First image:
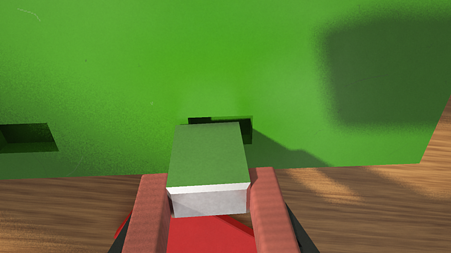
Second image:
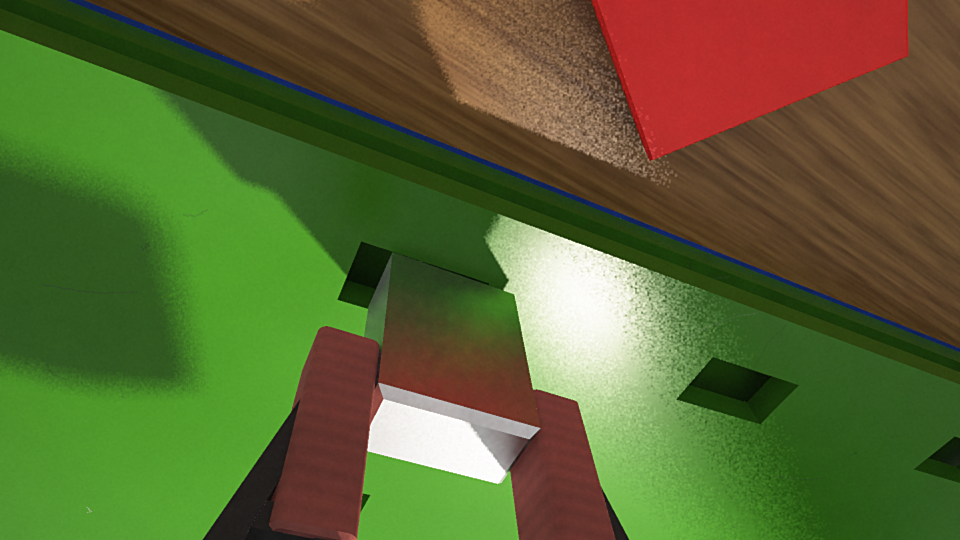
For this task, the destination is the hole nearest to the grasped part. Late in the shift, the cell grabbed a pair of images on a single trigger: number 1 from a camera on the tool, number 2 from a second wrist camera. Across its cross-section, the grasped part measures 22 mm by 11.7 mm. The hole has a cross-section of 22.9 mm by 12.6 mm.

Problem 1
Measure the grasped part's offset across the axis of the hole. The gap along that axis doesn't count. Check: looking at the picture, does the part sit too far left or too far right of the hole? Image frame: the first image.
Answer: Too far left
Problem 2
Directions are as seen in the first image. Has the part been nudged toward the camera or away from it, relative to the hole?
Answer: Away from it
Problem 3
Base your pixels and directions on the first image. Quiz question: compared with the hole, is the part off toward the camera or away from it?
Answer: Away from it
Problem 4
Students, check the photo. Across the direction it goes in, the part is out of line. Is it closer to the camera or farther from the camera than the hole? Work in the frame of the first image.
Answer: Farther
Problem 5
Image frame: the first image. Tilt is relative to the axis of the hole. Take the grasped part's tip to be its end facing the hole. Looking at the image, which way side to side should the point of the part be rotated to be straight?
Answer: Right
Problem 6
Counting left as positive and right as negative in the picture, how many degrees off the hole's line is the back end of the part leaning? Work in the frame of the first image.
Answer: -2°
